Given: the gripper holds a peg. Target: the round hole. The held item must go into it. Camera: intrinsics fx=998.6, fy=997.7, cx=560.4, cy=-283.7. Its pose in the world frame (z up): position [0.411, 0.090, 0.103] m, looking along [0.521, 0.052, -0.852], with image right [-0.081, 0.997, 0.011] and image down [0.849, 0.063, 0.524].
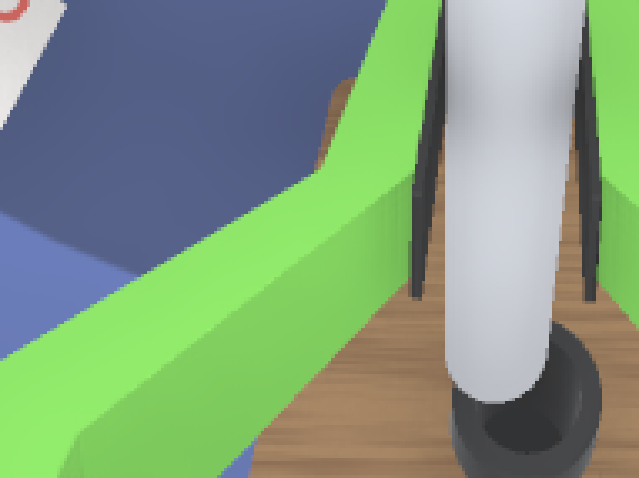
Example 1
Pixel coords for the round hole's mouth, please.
(527, 391)
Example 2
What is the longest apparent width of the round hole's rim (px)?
119 px
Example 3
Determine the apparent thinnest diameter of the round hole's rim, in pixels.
107 px
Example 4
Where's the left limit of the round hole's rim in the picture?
(474, 385)
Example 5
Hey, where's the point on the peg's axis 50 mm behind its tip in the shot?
(514, 32)
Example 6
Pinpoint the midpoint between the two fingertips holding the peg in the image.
(513, 19)
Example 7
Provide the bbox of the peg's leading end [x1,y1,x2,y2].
[444, 294, 547, 402]
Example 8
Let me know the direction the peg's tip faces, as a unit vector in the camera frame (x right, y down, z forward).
[-0.06, 0.85, 0.52]
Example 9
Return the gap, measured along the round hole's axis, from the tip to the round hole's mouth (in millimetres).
1 mm
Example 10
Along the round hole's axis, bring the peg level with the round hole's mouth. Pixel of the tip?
(495, 352)
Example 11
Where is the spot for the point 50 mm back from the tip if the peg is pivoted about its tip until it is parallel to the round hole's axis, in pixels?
(524, 31)
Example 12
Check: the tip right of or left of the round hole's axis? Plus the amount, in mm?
Left, 4 mm
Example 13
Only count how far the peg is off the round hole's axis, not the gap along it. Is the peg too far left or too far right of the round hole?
left
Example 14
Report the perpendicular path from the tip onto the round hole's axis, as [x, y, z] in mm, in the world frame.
[0.0, 3.6, 3.8]
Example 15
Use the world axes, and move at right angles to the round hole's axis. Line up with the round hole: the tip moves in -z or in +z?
+z
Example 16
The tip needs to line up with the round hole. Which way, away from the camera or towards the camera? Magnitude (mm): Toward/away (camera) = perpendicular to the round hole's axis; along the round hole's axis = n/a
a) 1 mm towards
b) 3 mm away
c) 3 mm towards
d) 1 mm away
c
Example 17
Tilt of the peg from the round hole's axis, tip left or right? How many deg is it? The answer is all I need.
Right, 1 degree
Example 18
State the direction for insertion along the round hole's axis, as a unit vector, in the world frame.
[1.00, 0.00, 0.00]
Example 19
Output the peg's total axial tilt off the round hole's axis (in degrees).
1 degree
